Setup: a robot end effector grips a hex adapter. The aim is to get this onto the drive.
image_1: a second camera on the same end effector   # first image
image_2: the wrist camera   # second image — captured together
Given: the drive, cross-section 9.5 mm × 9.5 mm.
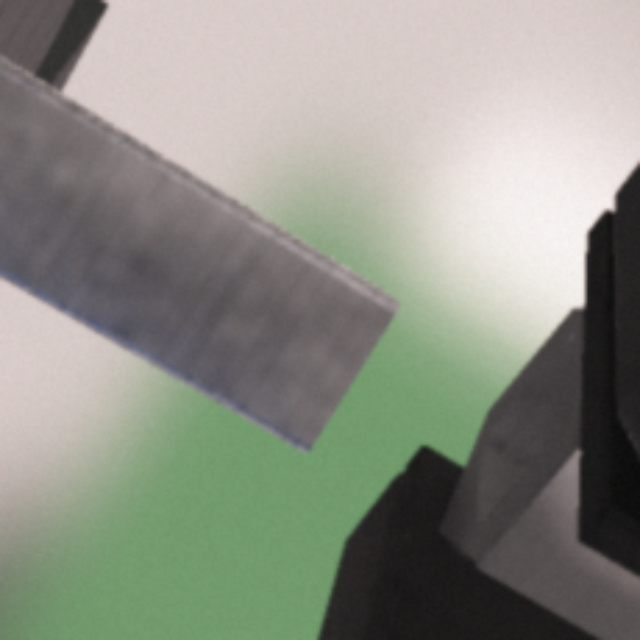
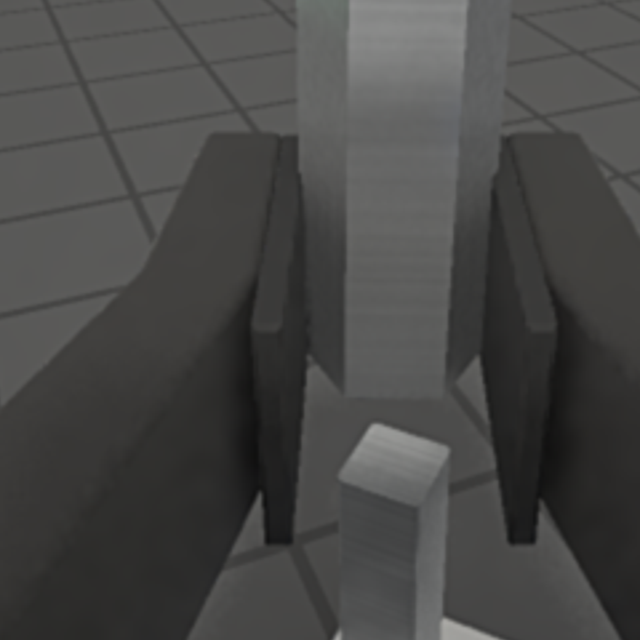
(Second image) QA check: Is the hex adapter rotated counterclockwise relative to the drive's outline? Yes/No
Yes
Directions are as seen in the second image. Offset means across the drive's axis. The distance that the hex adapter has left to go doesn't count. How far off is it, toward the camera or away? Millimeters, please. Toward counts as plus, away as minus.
-4.5 mm
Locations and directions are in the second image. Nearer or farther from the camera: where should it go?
nearer
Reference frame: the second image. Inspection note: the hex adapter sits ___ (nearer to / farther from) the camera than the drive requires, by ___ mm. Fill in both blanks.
Farther from, 4.5 mm
